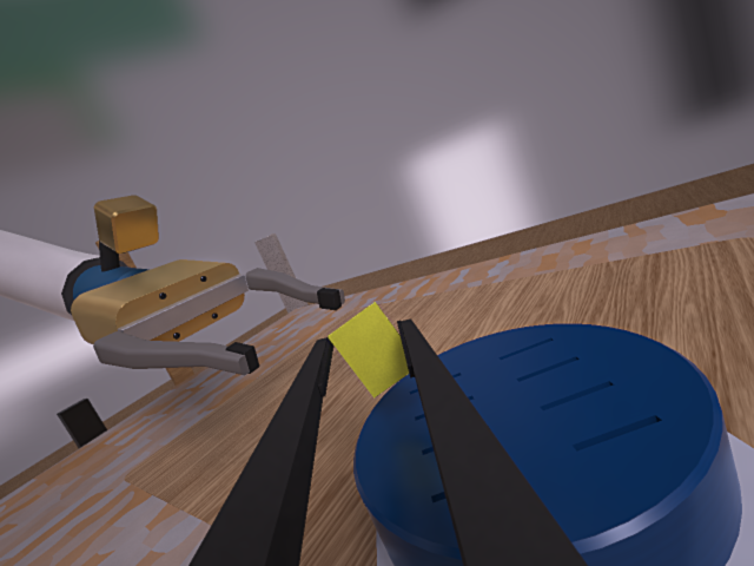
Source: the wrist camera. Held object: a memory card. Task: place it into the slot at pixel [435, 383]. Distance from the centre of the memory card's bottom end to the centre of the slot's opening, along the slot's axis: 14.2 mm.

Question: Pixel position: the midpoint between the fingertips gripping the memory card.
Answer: (365, 333)

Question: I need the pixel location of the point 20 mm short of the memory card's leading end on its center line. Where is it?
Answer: (368, 342)

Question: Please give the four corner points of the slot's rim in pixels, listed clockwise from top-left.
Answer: (409, 391), (460, 372), (461, 375), (410, 394)

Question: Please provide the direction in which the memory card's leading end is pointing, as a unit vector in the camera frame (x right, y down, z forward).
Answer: [0.59, 0.80, 0.06]

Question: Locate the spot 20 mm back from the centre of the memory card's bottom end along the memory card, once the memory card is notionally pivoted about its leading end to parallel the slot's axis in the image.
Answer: (379, 338)

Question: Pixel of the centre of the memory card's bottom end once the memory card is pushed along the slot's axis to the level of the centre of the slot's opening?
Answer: (410, 409)

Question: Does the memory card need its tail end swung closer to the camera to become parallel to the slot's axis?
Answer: yes

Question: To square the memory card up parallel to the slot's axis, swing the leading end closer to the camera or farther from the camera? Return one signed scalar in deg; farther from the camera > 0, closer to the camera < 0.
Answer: 8

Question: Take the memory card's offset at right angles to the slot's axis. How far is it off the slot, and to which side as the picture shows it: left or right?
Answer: 14.5 mm to the left

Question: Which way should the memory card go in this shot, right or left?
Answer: It should go right.

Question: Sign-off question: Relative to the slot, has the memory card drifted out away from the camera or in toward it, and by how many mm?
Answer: In toward the camera, 12.5 mm

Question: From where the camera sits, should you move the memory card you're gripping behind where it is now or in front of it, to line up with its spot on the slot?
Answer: Behind

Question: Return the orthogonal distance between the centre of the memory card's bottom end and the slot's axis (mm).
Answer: 19.1
